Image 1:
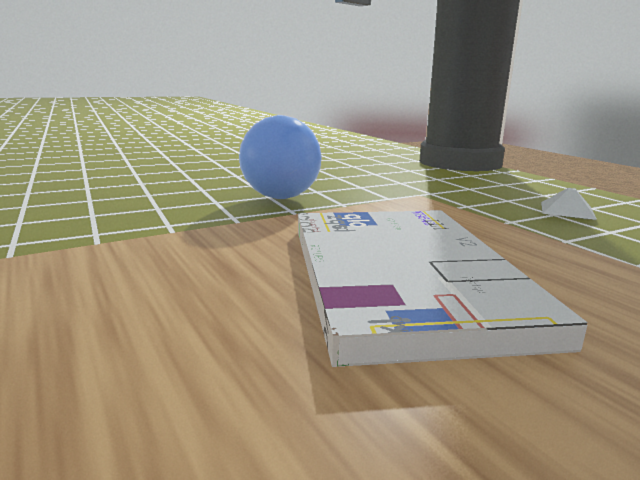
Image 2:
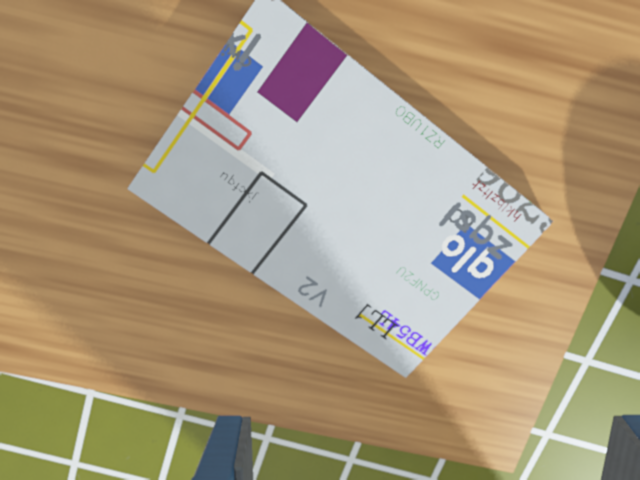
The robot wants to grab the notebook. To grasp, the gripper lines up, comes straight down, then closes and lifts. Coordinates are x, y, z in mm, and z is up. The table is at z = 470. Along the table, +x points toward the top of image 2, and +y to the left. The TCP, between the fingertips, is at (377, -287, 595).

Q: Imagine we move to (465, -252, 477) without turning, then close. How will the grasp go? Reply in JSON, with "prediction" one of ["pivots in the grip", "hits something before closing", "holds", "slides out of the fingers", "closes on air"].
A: {"prediction": "slides out of the fingers"}

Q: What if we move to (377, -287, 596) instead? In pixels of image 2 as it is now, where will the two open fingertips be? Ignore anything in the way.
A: (252, 453) and (606, 451)
